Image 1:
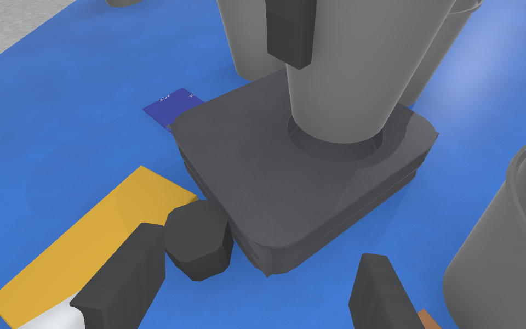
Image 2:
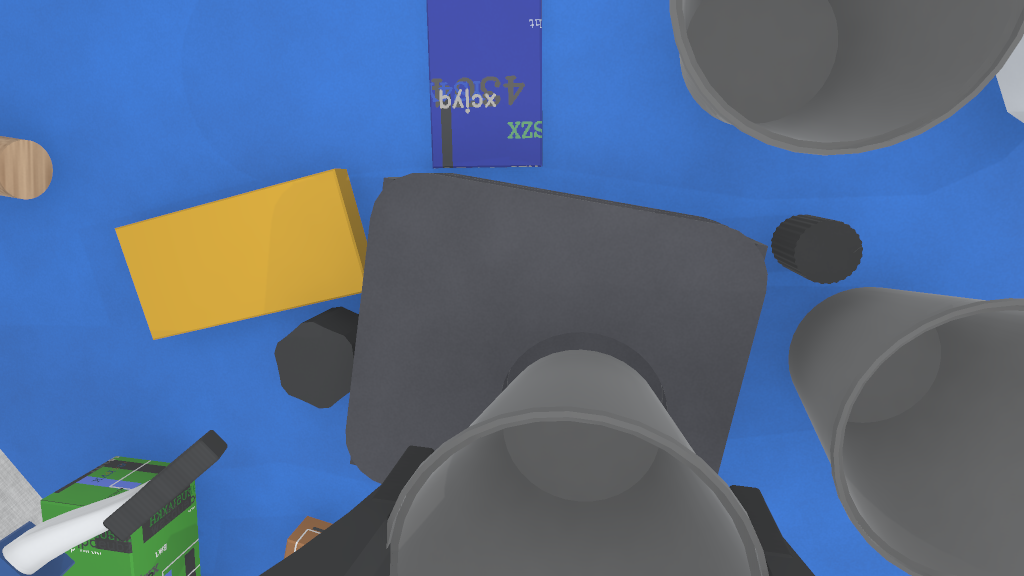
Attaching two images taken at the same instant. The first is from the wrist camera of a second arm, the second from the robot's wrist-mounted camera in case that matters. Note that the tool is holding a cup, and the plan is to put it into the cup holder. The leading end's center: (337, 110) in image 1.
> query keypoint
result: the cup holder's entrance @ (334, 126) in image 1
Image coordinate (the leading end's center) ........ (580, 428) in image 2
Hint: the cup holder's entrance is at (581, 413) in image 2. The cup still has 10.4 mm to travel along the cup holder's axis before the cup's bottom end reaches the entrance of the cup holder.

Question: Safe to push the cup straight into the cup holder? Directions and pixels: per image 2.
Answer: Yes. It's lined up and straight, so guide it straight in.
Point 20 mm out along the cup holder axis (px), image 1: (340, 94)
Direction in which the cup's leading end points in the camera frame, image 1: [0.04, 0.65, 0.76]
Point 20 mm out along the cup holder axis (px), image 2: (579, 443)
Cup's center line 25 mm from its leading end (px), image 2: (576, 472)
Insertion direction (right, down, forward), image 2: [0.15, -0.19, 0.97]
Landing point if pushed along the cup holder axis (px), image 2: (581, 413)
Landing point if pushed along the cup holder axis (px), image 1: (334, 126)
